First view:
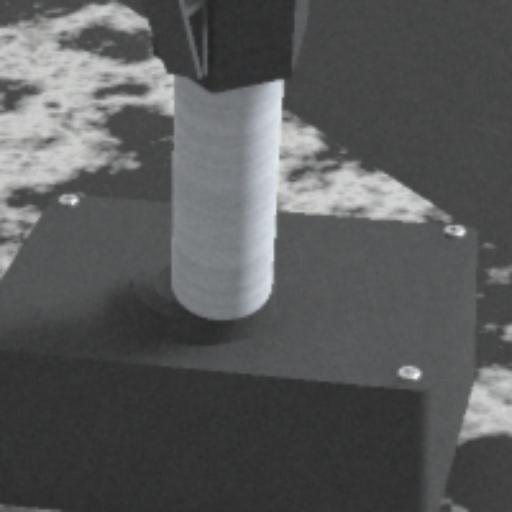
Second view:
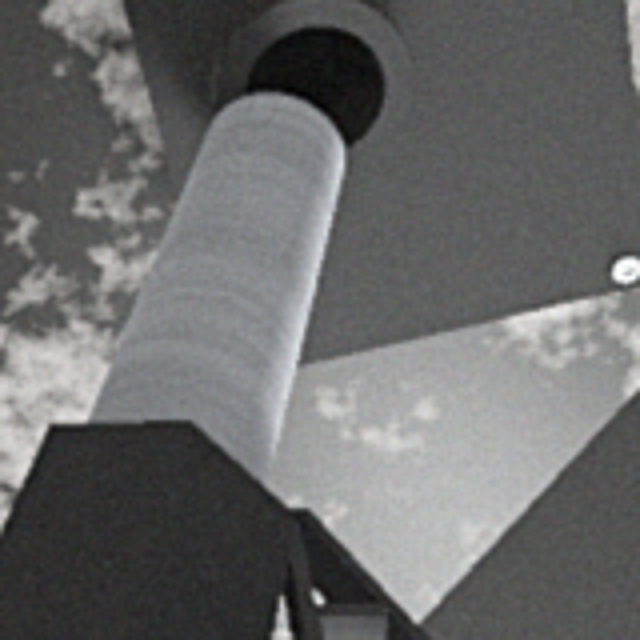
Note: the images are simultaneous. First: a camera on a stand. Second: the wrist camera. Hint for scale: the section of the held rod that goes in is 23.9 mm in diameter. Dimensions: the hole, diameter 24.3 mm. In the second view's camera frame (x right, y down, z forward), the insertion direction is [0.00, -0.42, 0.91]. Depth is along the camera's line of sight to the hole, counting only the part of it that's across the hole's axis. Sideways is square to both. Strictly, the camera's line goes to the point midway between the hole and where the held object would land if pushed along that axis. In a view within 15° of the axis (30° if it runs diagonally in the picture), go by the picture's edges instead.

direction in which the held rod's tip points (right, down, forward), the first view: [0.03, 0.69, 0.72]

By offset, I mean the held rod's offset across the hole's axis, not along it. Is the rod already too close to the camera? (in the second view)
No

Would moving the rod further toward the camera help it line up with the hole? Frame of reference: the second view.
Yes
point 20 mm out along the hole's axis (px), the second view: (334,136)
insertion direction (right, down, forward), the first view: [0.05, 0.90, 0.44]
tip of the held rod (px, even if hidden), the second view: (276,147)
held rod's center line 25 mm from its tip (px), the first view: (223,216)
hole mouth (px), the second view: (315,93)

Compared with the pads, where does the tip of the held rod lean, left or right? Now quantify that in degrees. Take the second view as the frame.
16° right

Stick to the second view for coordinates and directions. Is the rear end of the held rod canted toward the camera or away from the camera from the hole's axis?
away

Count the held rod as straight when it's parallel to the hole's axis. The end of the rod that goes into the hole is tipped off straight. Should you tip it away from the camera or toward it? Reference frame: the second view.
away
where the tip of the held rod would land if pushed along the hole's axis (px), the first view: (221,301)

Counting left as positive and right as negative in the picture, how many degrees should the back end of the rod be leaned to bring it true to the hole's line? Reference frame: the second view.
-20°

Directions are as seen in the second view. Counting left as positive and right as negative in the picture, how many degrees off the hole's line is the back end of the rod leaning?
20°
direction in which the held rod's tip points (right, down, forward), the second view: [0.28, -0.58, 0.77]
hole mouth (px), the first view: (203,281)
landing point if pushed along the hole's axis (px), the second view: (273,139)
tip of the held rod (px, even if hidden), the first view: (221,287)

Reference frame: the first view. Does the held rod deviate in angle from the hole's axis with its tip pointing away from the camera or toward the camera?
away

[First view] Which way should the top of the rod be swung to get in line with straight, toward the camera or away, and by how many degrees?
Away from the camera, 20°
